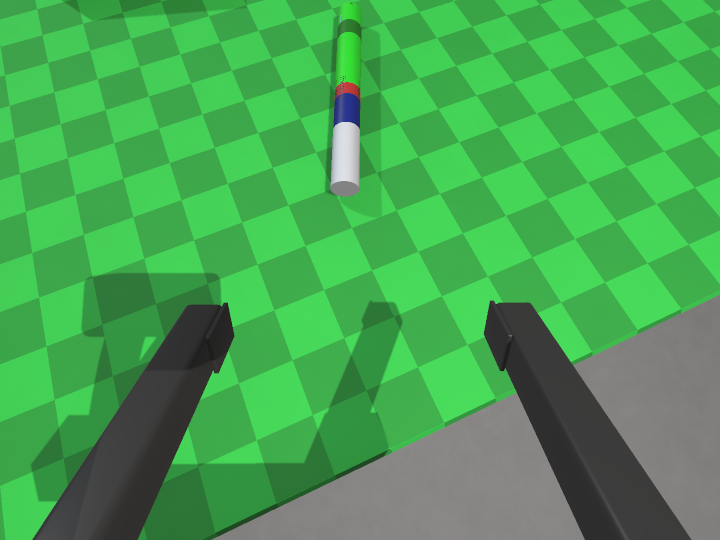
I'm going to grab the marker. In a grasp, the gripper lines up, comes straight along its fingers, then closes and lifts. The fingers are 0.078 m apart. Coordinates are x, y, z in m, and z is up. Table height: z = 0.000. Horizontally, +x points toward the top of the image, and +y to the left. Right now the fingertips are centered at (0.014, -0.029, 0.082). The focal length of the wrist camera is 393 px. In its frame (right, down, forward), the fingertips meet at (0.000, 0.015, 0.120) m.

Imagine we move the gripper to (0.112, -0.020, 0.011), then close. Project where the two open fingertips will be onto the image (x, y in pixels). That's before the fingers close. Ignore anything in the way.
(274, 176) and (413, 175)

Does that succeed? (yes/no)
yes

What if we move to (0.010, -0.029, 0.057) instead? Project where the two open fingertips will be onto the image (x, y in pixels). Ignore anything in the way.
(251, 346) and (467, 344)

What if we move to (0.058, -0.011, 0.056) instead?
(219, 227) and (410, 226)
